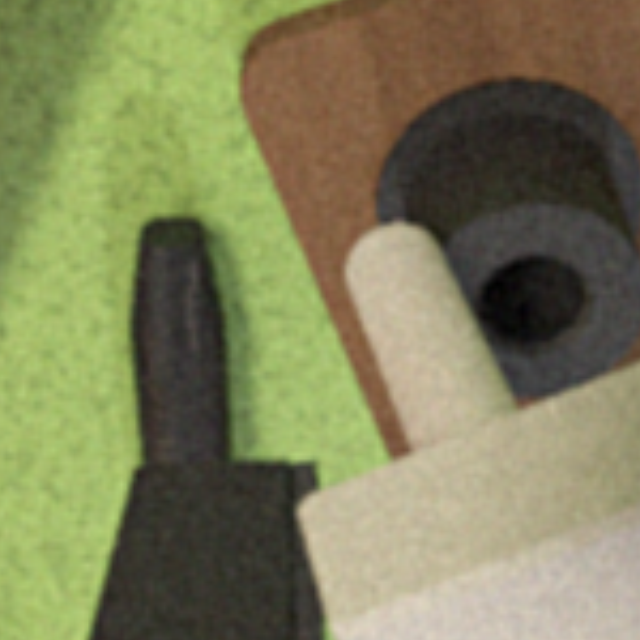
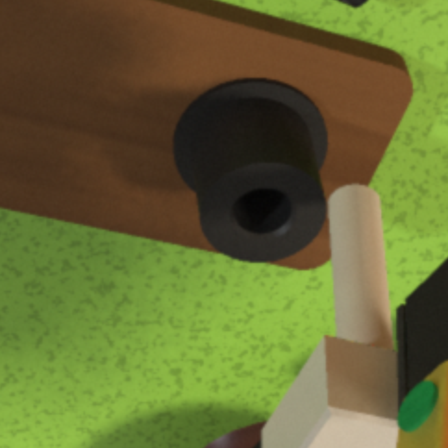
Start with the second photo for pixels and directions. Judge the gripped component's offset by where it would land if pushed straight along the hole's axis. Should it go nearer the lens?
No
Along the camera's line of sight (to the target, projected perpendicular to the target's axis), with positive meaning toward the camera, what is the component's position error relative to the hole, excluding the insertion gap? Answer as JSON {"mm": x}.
{"mm": 1.8}
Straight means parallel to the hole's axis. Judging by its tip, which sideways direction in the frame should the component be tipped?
Left
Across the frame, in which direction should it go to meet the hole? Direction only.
left
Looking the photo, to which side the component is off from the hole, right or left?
Right
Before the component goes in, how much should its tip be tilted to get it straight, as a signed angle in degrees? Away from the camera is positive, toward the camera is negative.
+6.9°
